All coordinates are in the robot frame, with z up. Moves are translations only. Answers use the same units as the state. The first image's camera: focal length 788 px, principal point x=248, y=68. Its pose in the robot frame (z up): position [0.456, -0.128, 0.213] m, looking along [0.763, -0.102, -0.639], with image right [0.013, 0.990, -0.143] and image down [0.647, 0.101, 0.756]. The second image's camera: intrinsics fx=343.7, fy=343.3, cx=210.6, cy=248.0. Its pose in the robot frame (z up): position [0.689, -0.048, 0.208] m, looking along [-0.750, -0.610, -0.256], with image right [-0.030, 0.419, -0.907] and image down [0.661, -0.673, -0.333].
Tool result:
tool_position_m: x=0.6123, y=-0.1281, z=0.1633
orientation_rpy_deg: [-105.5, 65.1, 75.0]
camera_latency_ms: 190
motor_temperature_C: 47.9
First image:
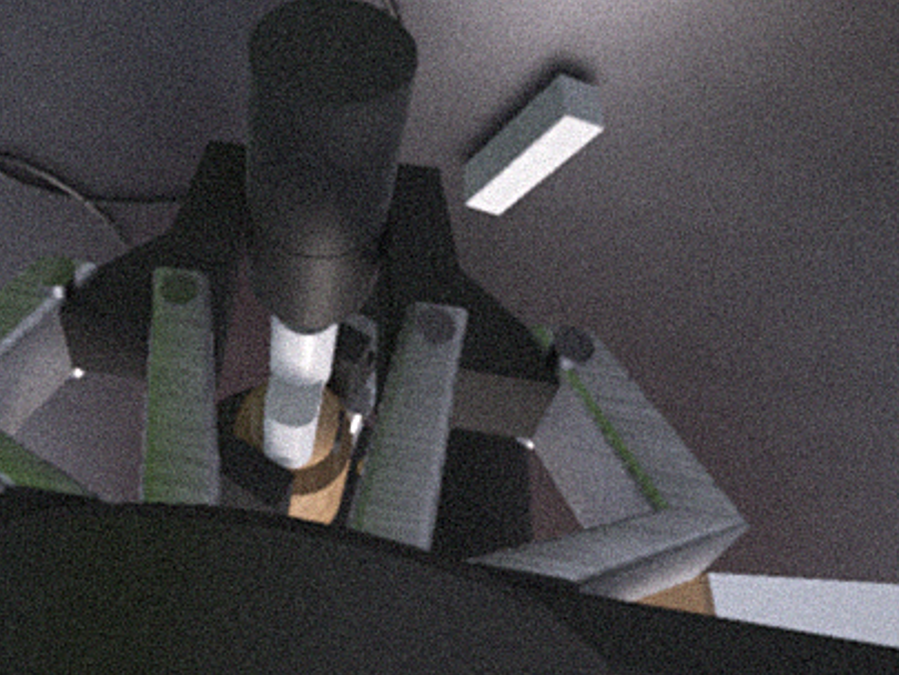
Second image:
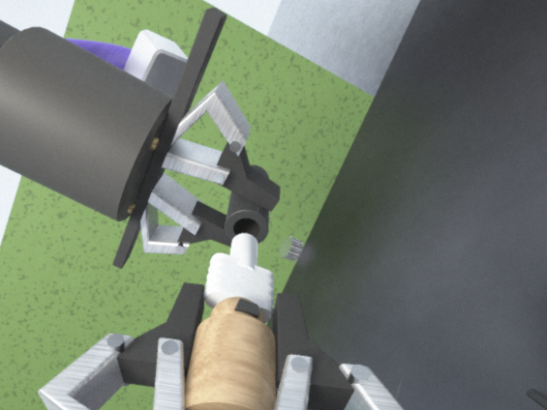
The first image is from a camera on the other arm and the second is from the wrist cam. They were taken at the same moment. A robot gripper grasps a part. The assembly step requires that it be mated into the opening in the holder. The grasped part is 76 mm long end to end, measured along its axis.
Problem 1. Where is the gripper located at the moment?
x=0.6123, y=-0.1281, z=0.1633

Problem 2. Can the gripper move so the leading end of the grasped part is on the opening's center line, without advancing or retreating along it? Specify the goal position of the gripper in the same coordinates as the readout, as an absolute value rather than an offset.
x=0.6123, y=-0.1281, z=0.1633

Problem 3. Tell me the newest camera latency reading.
190 ms
